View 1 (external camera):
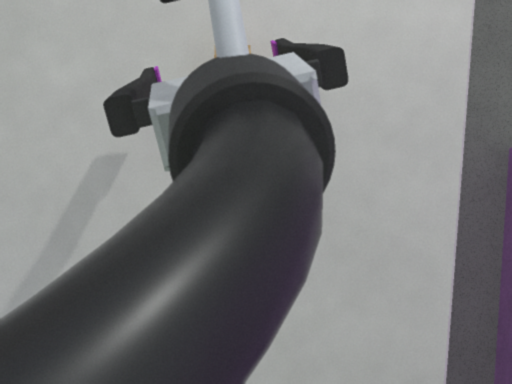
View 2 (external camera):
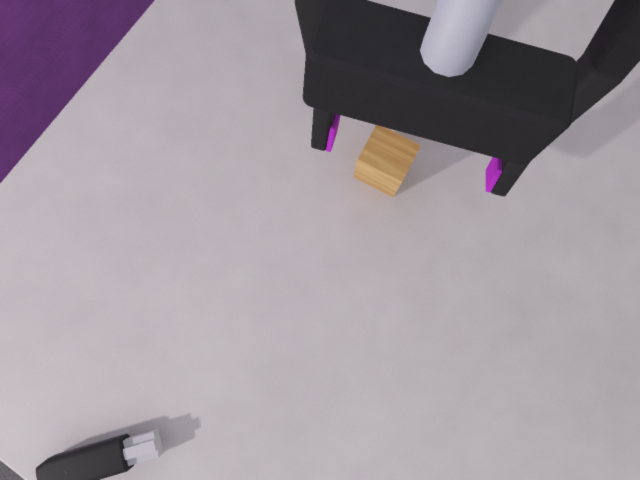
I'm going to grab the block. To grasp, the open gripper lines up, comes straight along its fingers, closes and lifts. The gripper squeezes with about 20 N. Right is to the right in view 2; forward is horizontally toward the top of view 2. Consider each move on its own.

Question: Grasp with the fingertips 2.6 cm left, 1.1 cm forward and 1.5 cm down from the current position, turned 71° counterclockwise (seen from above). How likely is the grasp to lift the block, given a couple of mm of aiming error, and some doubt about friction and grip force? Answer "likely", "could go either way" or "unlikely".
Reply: could go either way

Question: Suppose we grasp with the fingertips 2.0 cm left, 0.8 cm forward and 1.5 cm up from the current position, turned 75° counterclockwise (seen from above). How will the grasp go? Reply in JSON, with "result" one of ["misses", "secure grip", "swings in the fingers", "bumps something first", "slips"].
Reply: {"result": "misses"}

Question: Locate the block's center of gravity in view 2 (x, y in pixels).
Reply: [385, 162]

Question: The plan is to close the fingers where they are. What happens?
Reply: It's held firmly, and lifts cleanly.

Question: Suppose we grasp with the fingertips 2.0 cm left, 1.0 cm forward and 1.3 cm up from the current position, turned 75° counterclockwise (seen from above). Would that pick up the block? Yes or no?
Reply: No

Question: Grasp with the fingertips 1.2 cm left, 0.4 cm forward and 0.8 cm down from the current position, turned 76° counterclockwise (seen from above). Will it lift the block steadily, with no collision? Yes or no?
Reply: Yes

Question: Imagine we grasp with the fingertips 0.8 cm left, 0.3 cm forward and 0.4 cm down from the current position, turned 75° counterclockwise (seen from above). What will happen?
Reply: It's held firmly, and lifts cleanly.

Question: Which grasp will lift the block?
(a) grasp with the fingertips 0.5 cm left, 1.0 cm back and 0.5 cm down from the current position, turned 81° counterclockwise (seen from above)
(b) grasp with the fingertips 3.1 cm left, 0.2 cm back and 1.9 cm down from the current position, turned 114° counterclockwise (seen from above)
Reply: (a)

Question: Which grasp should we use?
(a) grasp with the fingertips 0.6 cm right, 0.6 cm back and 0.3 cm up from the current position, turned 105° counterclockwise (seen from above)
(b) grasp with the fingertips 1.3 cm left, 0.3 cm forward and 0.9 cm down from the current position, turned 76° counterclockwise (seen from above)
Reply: (b)

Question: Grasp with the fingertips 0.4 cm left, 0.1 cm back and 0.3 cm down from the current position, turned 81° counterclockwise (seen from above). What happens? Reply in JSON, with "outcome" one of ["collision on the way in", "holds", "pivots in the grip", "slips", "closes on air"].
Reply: {"outcome": "holds"}

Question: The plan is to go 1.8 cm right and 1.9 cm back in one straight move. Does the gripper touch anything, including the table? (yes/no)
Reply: yes
